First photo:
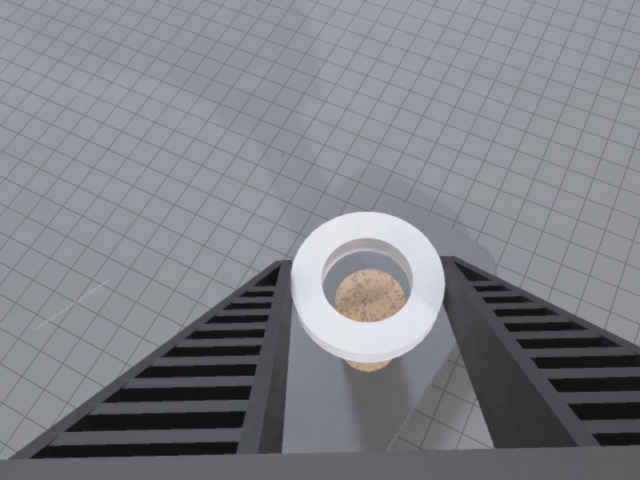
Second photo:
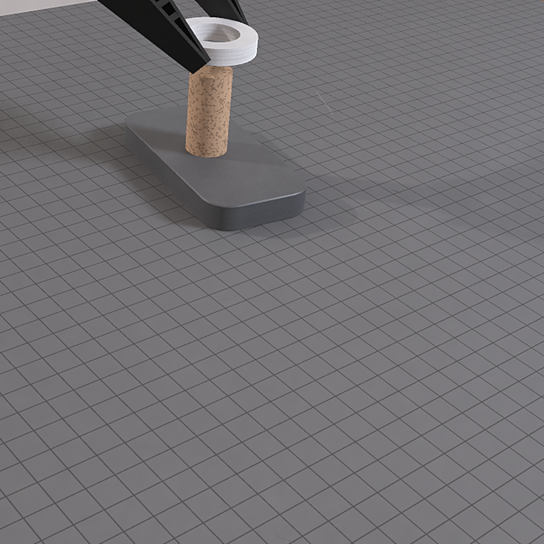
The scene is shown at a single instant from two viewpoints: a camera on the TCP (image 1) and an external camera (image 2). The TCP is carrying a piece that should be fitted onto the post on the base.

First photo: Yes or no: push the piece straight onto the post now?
Yes. It's lined up and straight, so push it straight on.
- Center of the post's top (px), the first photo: [369, 301]
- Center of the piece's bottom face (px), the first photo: [366, 290]
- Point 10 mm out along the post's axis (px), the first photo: [370, 288]
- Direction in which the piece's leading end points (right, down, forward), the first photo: [0.05, 0.45, 0.89]
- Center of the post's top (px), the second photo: [211, 69]
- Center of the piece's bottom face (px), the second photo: [213, 49]
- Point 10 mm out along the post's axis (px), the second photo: [212, 48]
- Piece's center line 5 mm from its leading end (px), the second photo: [213, 39]
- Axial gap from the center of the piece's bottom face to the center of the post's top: 9.2 mm
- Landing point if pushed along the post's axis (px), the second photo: [211, 68]
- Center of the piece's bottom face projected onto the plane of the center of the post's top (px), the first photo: [365, 302]
